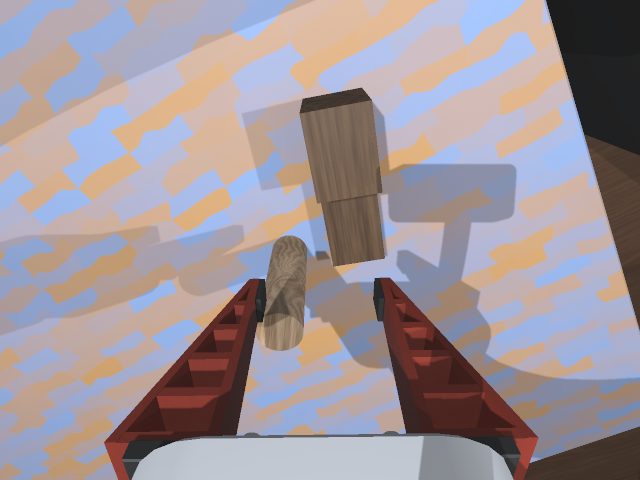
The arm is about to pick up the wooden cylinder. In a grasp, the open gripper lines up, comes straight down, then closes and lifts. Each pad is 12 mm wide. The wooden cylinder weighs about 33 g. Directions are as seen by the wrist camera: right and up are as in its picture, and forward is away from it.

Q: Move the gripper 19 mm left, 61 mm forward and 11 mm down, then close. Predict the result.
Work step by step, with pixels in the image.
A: Open fingertips: (248, 295) and (329, 294)
Their height above the table: 69 mm
Way in: clear.
The fingers overlap it by 27 mm from their tips.
Width at the pads: 26 mm
Once gripped, the pads press on it about 5° from head-on.
Weight: about 33 g
Center of mass: (285, 285), 7 mm horizontally from the middle of where it's gripped
The pads can hold that.
Answer: It's held firmly, and lifts cleanly.

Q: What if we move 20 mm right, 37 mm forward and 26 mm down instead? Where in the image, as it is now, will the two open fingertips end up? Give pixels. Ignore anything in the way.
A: (311, 328) and (401, 327)

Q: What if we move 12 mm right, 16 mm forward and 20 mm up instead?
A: (294, 246) and (393, 245)
